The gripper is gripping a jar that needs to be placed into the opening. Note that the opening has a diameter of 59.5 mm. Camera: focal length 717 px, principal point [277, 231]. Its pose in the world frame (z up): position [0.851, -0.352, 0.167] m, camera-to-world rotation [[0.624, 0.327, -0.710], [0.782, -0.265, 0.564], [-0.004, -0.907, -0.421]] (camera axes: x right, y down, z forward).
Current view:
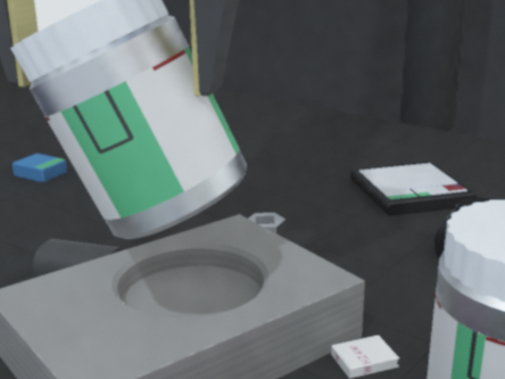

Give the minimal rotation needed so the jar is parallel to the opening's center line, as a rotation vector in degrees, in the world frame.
[-17, 19, 0]

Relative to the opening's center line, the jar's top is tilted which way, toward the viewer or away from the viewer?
away

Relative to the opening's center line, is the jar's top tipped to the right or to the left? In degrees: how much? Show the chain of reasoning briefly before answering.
Leading end at [182, 202]
50 mm back along its center line: [116, 77]
If it were straight, that would be at [173, 66]
The difference has a component of 59.2 px to the left
At about 2.95 px/mm, that's 59.2 / 2.95 = 20.1 mm
Its top leans asin(20.1 / 50) = 24° that way, so its leading end points to the right
Answer: left, 24°

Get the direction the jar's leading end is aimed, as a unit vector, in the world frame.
[0.31, 0.28, -0.91]

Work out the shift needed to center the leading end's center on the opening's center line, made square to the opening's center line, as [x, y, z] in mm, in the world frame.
[-10.3, 7.8, 0.0]

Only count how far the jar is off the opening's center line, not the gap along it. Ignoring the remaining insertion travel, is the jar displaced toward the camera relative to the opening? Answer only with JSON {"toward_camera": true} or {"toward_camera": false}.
{"toward_camera": true}

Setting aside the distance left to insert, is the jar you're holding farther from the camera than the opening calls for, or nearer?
Nearer
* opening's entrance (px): [191, 276]
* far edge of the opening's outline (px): [188, 245]
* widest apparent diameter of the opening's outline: 147 px
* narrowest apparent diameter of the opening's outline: 69 px
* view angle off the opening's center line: 62°
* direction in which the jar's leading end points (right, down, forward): [0.42, 0.85, 0.32]
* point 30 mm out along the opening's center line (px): [186, 208]
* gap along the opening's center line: 38.1 mm
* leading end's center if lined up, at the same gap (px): [185, 189]
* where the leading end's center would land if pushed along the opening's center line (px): [188, 292]
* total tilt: 25°
